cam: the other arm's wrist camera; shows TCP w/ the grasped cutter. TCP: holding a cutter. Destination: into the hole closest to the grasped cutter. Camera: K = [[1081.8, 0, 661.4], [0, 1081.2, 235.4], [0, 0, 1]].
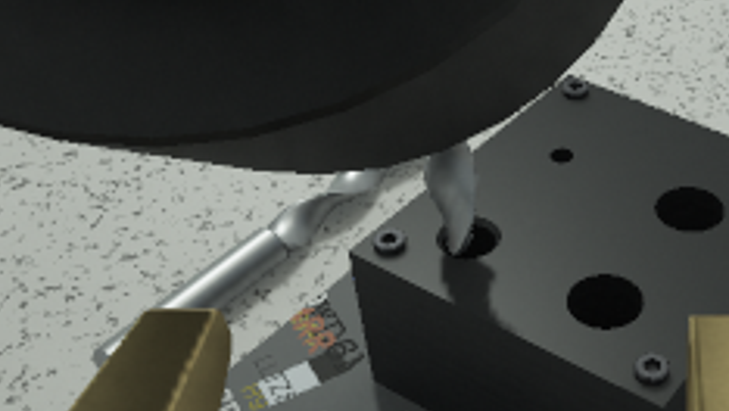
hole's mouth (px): (468, 237)
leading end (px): (459, 239)
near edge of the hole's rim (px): (470, 255)
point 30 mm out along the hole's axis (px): (456, 108)

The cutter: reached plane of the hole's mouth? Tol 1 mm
yes
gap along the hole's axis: 0.9 mm
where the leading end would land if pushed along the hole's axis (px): (459, 243)

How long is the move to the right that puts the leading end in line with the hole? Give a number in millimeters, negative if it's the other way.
1.8

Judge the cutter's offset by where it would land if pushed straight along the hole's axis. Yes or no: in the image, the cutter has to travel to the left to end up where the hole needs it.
No

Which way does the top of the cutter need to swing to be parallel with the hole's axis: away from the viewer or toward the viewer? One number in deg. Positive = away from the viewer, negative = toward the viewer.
-8
